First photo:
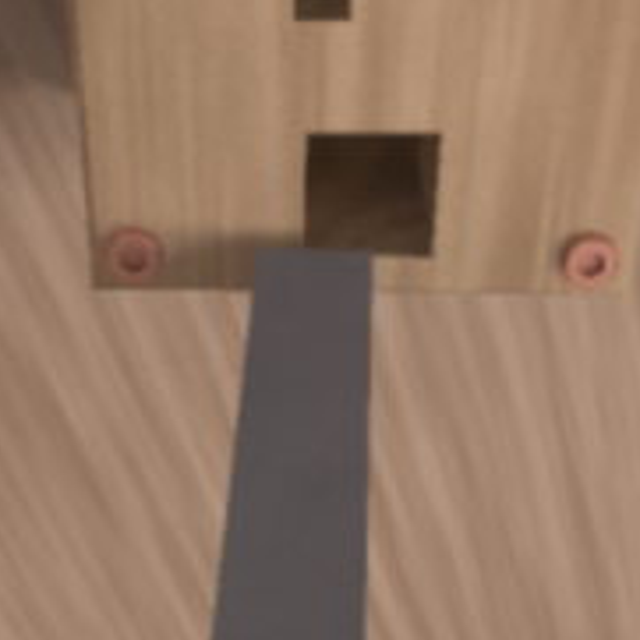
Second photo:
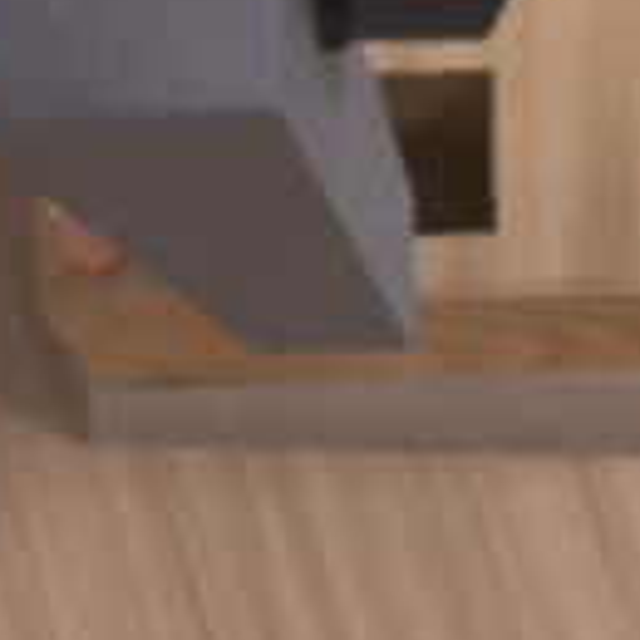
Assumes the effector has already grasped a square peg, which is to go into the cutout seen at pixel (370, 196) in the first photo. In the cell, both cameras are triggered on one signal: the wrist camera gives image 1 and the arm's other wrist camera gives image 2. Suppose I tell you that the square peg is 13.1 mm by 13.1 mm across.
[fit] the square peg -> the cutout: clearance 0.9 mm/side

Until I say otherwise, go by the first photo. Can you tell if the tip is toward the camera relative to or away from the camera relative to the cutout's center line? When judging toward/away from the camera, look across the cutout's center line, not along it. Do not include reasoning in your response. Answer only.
away

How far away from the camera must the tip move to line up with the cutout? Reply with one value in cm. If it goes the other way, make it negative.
-1.1

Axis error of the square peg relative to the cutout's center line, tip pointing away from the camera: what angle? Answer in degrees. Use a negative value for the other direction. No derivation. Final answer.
-7

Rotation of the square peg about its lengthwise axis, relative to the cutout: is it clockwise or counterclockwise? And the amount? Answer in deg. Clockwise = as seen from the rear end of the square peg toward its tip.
0°

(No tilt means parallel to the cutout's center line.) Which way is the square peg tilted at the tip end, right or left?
Right

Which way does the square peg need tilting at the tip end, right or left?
Left

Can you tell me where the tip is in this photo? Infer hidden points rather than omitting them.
(314, 296)

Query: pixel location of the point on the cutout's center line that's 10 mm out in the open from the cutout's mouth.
(373, 235)

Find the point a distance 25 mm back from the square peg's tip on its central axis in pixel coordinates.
(304, 438)

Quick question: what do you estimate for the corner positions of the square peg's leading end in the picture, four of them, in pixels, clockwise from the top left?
(257, 246), (373, 250), (368, 343), (259, 339)

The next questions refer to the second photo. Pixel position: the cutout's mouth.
(408, 152)

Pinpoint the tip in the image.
(336, 275)

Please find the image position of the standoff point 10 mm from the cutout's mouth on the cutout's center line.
(405, 112)

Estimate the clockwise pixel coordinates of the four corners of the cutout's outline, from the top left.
(321, 73), (493, 68), (496, 233), (321, 237)

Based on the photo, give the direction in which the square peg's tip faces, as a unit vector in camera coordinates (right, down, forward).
[0.13, 0.07, 0.99]

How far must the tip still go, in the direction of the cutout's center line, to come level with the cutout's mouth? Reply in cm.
0.2 cm

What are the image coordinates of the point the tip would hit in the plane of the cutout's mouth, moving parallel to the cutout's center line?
(337, 282)

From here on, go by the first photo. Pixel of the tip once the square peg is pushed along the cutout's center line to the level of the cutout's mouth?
(314, 287)

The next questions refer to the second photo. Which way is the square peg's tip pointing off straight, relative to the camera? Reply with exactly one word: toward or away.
away

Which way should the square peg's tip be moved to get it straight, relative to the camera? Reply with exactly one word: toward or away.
toward
